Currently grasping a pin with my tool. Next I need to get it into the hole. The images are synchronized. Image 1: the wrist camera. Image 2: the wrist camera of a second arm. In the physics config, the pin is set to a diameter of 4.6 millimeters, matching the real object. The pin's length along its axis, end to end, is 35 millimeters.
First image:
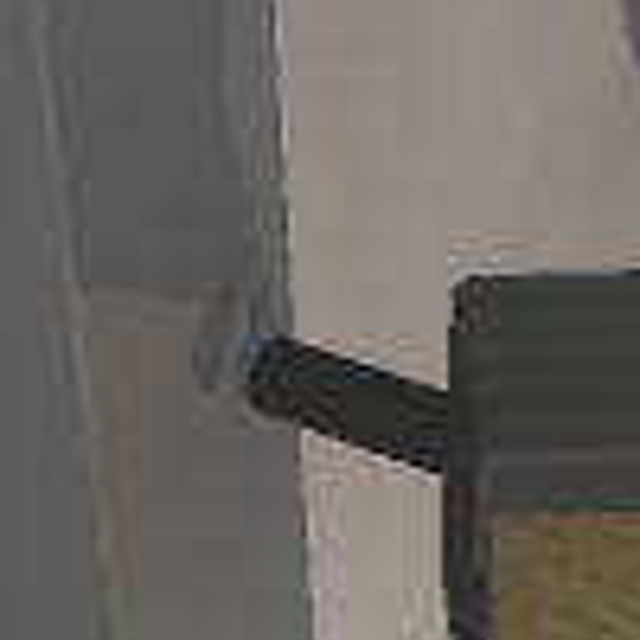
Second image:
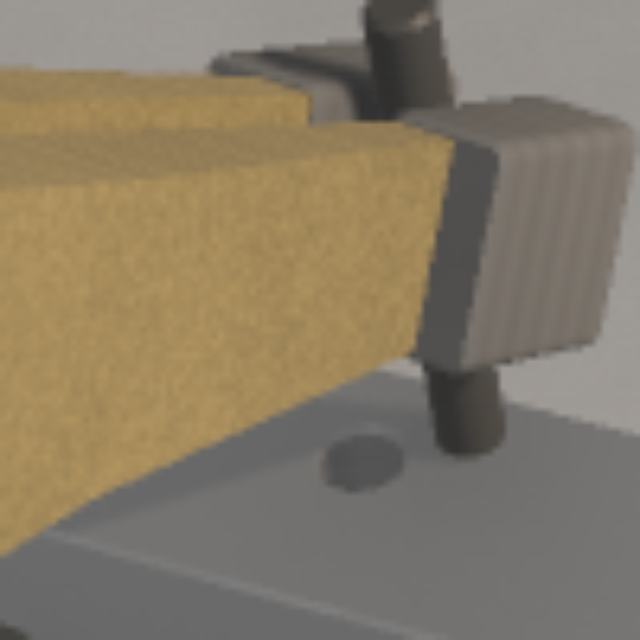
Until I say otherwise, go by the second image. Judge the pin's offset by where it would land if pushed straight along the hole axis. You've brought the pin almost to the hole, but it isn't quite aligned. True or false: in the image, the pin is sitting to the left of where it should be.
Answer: False
